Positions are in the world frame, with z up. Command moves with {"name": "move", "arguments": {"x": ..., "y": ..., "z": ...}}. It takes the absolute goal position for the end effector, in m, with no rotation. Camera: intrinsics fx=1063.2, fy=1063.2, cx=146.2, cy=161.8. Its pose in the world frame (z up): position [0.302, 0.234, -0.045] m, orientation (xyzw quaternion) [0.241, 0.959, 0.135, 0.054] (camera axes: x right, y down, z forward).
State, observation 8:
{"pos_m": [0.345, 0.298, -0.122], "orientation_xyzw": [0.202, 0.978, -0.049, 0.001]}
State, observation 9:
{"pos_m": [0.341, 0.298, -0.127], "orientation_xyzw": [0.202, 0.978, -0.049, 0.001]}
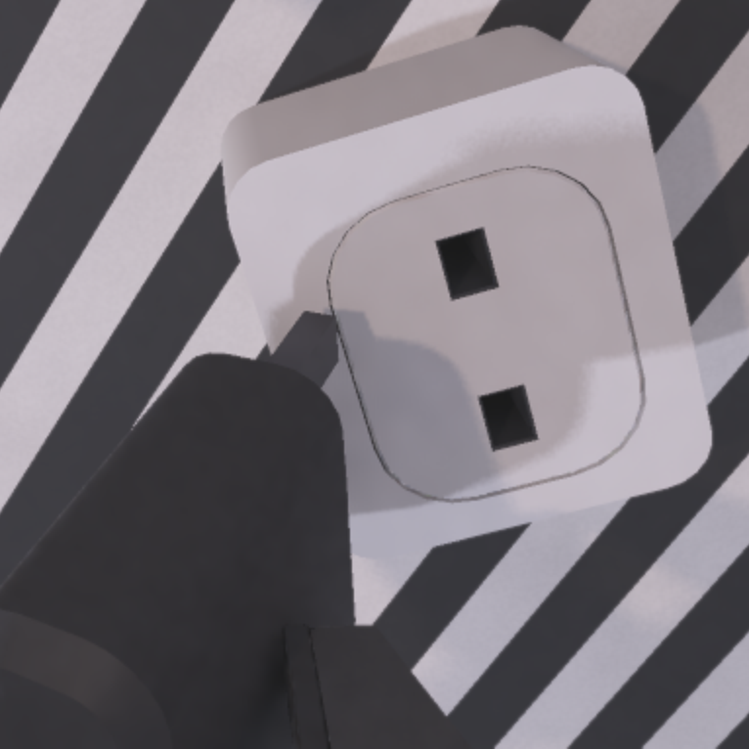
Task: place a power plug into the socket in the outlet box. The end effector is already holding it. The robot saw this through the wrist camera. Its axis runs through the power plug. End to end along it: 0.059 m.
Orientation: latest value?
[0.202, 0.978, -0.049, 0.001]
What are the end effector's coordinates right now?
[0.341, 0.298, -0.127]
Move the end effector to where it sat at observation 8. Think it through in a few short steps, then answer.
Now at [0.341, 0.298, -0.127]
Move by [0.004, 0.000, 0.005]
x: 0.341 + 0.004 = 0.345
y: 0.298 + 0.000 = 0.298
z: -0.127 + 0.005 = -0.122
Answer: {"name": "move", "arguments": {"x": 0.345, "y": 0.298, "z": -0.122}}
